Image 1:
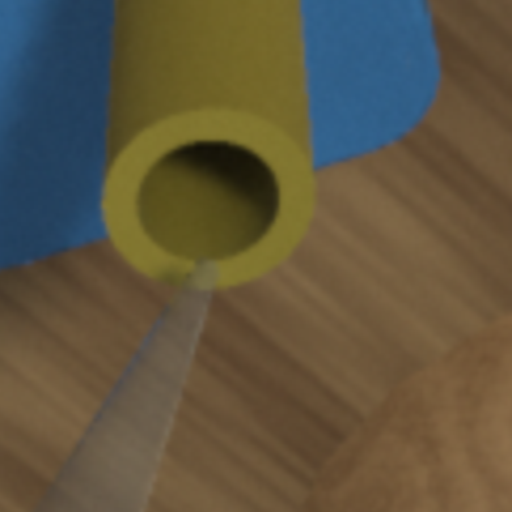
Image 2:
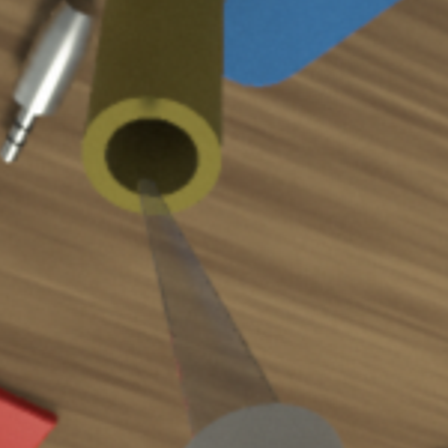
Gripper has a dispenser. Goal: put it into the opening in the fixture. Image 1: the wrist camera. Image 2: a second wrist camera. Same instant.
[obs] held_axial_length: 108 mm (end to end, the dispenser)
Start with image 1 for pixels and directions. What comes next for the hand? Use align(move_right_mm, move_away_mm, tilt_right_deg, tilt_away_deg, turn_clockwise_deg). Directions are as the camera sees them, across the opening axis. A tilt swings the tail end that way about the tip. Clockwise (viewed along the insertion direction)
align(0.2, -1.2, 14, 2, 0)

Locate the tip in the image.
(206, 269)

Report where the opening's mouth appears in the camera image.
(207, 202)

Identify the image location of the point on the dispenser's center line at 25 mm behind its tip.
(114, 463)

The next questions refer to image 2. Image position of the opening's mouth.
(151, 157)

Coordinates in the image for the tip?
(145, 185)

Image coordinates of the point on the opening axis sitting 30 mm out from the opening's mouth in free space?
(137, 317)

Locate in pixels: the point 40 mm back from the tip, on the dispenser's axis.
(227, 396)

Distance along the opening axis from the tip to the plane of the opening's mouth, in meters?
0.0077 m

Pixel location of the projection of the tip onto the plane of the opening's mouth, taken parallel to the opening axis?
(148, 149)

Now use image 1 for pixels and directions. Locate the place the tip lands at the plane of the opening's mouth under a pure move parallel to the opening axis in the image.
(205, 215)

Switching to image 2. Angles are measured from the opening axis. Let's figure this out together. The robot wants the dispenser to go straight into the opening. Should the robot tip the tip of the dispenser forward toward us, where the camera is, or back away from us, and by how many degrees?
Forward toward us, 5.5 degrees.

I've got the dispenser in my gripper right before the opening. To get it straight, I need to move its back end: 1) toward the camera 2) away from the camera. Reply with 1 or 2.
2
